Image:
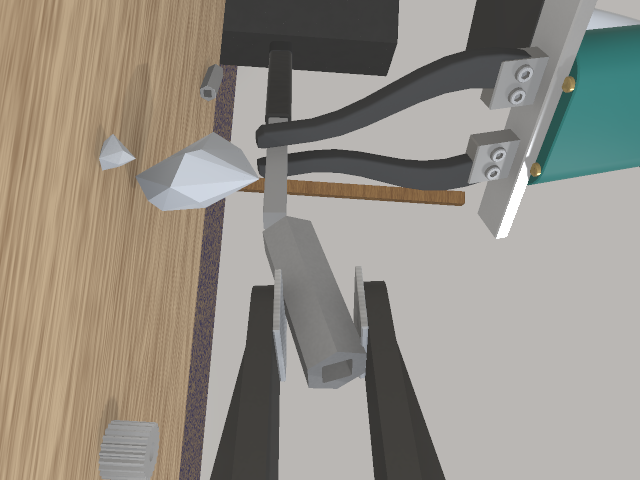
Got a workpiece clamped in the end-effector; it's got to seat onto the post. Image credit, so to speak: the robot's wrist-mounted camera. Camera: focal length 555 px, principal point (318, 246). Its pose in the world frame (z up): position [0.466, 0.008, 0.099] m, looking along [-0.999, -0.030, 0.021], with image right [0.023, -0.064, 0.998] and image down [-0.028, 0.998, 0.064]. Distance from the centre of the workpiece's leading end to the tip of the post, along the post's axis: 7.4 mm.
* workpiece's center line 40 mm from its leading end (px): (333, 360)
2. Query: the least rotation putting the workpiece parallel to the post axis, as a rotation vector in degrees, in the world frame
[-11, 10, 0]
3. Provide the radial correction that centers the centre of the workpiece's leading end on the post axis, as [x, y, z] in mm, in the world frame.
[-1.1, 1.3, -3.5]
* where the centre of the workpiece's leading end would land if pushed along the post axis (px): (287, 216)
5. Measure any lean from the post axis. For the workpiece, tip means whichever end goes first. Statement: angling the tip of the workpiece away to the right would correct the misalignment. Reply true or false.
true
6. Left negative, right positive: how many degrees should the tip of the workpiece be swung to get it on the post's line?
15°
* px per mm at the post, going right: 3.6
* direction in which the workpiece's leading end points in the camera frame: [-0.29, -0.69, 0.67]
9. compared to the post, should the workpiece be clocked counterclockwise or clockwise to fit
clockwise
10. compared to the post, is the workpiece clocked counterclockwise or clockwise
counterclockwise
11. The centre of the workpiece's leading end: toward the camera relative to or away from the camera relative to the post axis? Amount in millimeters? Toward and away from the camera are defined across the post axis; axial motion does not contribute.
toward, 1.7 mm
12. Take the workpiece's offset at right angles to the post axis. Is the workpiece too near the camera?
Yes
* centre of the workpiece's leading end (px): (287, 235)
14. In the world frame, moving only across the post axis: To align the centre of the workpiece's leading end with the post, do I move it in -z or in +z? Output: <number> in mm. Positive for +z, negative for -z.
-3.5
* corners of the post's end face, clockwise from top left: (262, 212), (286, 212), (286, 229), (263, 229)
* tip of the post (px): (274, 220)
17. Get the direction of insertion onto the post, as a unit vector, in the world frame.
[-0.68, -0.73, -0.06]
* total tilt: 15°
